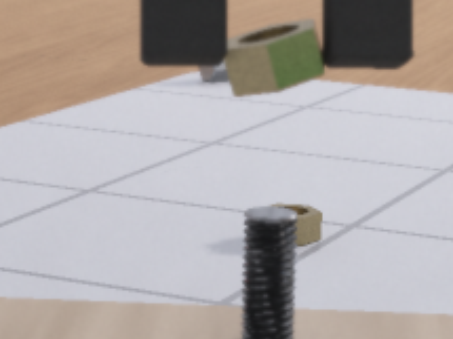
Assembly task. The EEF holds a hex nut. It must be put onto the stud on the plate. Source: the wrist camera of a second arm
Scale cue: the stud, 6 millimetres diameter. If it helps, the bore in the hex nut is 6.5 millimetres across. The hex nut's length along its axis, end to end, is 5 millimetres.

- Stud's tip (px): [270, 212]
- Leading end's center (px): [280, 81]
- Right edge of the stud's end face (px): [297, 213]
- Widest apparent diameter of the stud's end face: 54 px
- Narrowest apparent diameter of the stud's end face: 13 px
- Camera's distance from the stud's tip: 17.5 cm
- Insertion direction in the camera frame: [-0.03, 0.97, 0.24]
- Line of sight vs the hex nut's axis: 79 degrees
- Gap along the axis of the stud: 14.9 mm
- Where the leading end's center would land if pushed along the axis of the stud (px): [276, 220]
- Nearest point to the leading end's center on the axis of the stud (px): [274, 76]
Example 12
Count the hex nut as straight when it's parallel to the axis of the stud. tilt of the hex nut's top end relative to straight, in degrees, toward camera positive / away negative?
+2°
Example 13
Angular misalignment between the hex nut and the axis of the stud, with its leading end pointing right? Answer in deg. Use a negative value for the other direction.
16
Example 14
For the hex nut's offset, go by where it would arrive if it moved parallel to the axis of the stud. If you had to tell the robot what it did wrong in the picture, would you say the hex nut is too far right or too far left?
I'd say it's too far right.
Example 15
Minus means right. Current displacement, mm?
-0.6 mm
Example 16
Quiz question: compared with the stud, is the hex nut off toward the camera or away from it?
Toward it
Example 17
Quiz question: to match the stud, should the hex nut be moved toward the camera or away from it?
Away from it
